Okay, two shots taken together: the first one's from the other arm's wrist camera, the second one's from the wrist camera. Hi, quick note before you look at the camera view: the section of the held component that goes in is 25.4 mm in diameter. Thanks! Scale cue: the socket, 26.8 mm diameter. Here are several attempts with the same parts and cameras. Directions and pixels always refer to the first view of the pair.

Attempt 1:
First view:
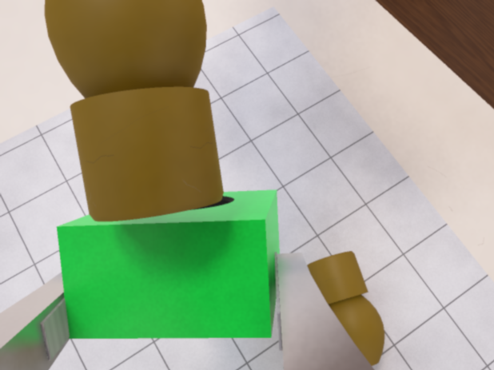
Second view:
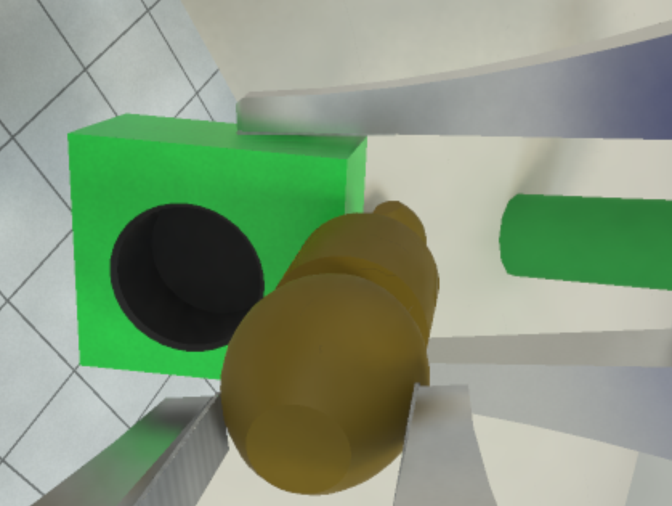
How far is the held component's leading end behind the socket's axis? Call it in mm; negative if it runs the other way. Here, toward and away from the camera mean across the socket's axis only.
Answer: -33.7

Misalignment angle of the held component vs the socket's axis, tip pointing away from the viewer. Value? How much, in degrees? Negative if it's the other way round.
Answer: -3

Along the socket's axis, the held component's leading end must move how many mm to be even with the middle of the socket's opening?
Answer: 3.9 mm

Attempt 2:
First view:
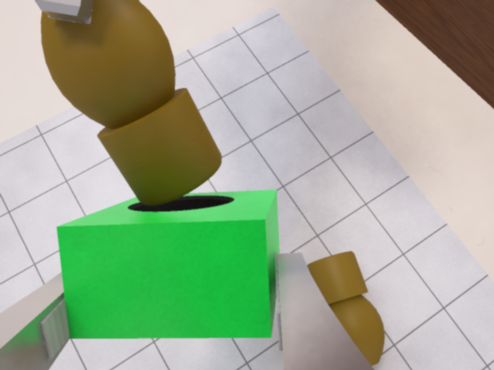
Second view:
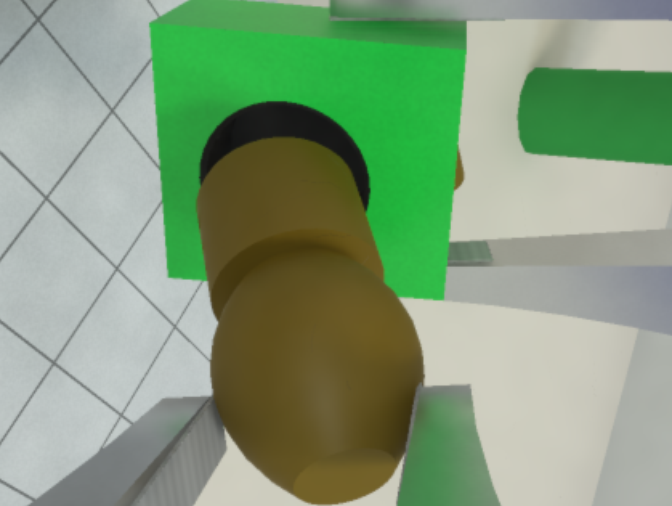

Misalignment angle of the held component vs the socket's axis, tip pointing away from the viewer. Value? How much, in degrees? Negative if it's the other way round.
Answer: 15

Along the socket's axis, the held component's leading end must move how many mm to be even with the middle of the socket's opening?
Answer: 6.4 mm
